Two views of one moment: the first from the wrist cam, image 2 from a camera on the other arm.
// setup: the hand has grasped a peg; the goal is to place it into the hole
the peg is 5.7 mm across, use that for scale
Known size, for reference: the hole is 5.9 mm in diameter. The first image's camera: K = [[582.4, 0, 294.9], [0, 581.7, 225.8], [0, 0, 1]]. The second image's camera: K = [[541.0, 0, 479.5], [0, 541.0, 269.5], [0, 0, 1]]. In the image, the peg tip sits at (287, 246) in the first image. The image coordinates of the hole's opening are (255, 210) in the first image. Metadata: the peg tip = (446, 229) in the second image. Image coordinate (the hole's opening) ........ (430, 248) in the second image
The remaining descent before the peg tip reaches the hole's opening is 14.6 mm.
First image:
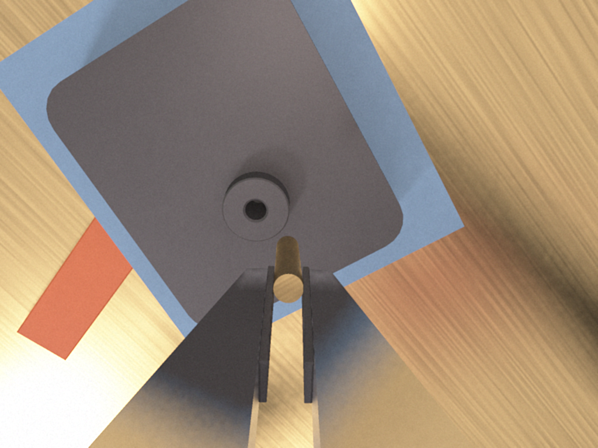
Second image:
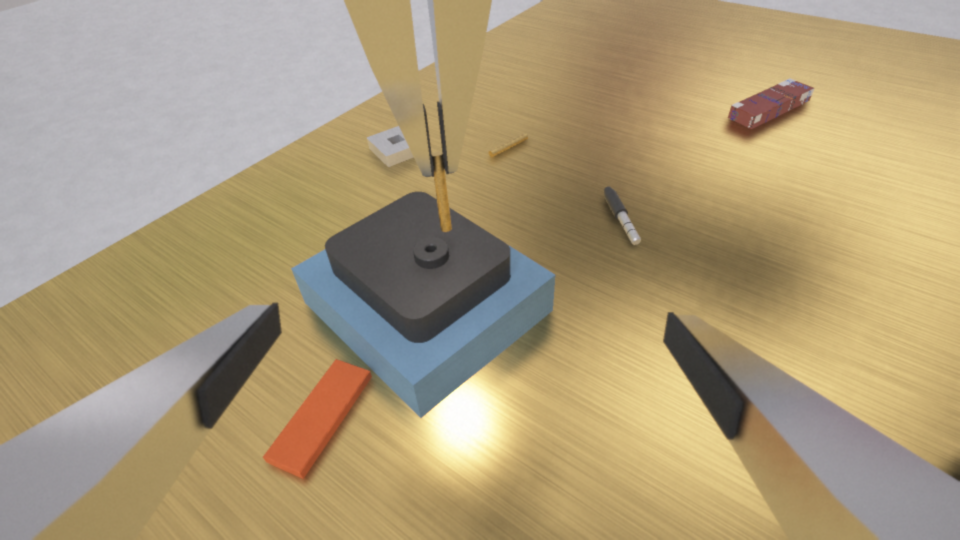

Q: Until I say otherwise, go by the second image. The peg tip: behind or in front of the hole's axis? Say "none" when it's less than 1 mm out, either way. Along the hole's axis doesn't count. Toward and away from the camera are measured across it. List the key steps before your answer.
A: The second image: tip at (446, 229), hole at (430, 248)
The first image: tip at (287, 246), hole at (255, 210)
Let g be the gap along the axis, d the offset away from the second image's camera, and s the offset to the right in the second image
s ≈ 9.4 mm
In the second image it looks 8.4 mm out along the axis: 0.75 g + 0.66 d - 0.01 s = 8.4
In the first image it looks 7.5 mm out along the axis: 0.34 g - 0.94 d - 0.09 s = 7.5
Solving: g = 14.5 mm, d = -3.6 mm
=> in front

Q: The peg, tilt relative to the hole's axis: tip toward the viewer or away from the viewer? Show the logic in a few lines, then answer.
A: Tip at (446, 229)
30 mm back along its center line: (439, 173)
If it were straight, that would be at (440, 180)
The difference has a component of 7.4 px away from the viewer
At about 1.2 px/mm, that's 7.4 / 1.2 = 6.2 mm
Its tail end leans asin(6.2 / 30) = 12° that way, so its tip points toward the viewer
=> toward
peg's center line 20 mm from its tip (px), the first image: (287, 264)
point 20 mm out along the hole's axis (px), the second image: (426, 218)
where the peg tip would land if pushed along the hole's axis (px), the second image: (448, 250)
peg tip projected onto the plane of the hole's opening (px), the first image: (288, 226)
